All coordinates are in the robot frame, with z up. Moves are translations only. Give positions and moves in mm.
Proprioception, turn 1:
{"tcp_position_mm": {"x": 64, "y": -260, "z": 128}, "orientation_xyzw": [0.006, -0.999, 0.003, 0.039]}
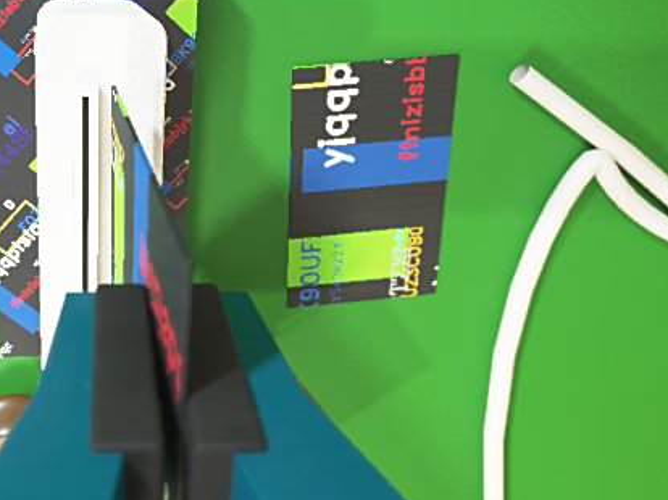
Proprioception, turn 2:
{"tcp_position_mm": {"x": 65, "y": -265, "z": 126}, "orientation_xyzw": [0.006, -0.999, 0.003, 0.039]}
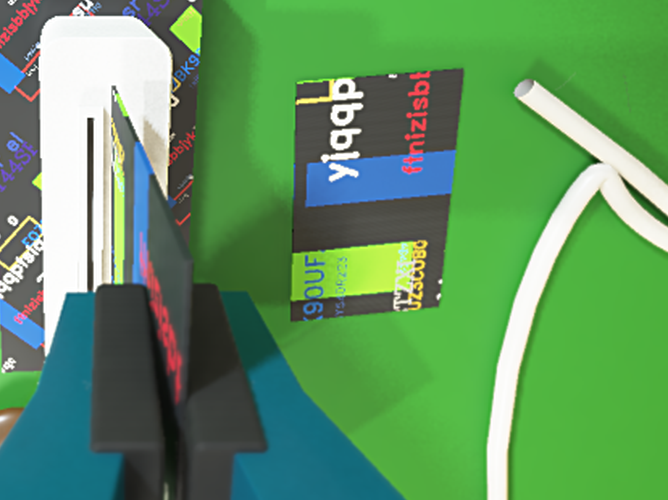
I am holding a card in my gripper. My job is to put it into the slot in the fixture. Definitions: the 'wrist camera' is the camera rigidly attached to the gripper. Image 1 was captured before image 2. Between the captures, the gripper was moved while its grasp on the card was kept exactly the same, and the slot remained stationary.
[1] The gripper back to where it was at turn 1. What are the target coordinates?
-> {"x": 64, "y": -260, "z": 128}
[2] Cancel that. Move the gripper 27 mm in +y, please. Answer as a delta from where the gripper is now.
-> {"x": 0, "y": 27, "z": 0}
